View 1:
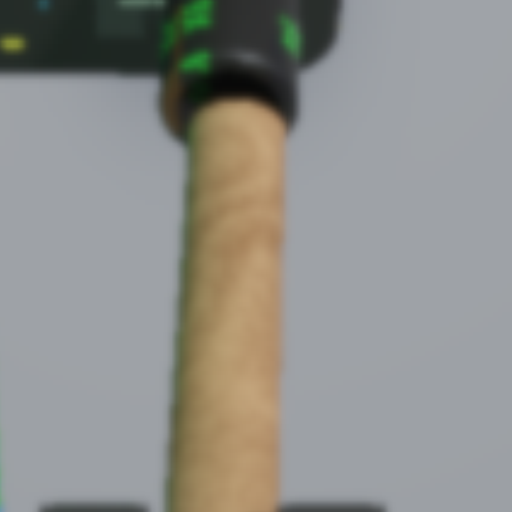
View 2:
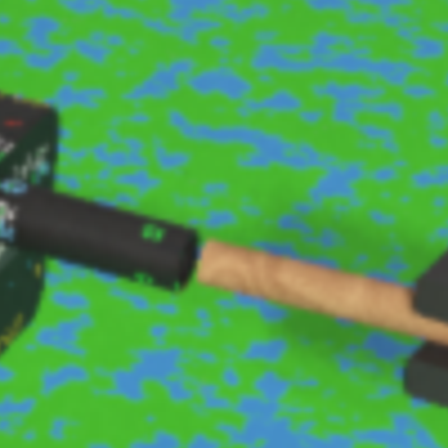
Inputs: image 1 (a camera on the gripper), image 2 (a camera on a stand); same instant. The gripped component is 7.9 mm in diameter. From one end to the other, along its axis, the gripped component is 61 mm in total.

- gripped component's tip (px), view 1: (236, 135)
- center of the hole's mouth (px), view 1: (228, 109)
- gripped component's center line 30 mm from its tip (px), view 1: (223, 459)
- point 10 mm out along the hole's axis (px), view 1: (227, 196)
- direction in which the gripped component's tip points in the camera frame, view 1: [0.04, -0.67, 0.74]
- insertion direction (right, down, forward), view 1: [0.02, -0.59, 0.81]
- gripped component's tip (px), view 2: (204, 261)
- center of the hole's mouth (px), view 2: (188, 261)
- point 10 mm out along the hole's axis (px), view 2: (243, 276)
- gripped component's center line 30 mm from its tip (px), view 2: (373, 302)
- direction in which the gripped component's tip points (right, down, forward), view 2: [-0.95, -0.22, 0.23]
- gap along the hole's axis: 2.6 mm
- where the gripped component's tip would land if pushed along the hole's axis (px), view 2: (189, 257)
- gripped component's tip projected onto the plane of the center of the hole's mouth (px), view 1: (237, 113)
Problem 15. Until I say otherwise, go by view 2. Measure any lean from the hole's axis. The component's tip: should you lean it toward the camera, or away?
away
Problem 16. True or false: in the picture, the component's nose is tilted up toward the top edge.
False
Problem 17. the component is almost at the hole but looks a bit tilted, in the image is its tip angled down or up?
its tip is angled down.
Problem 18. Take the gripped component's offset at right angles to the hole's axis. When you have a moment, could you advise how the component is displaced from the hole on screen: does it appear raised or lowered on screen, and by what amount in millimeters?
Raised, 0.8 mm
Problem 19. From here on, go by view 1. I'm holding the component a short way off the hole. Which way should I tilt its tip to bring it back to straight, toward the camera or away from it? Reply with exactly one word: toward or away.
away
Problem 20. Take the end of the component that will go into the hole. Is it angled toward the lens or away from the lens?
Toward the lens
